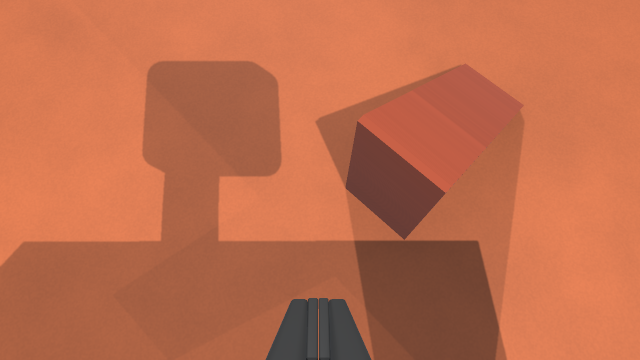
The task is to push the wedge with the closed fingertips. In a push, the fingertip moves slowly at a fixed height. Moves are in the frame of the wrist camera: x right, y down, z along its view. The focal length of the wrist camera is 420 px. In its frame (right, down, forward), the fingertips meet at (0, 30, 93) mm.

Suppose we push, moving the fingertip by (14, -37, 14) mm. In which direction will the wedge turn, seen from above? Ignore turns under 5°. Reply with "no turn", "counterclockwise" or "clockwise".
clockwise

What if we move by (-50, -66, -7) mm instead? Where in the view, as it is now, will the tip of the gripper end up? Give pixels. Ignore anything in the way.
(69, 2)
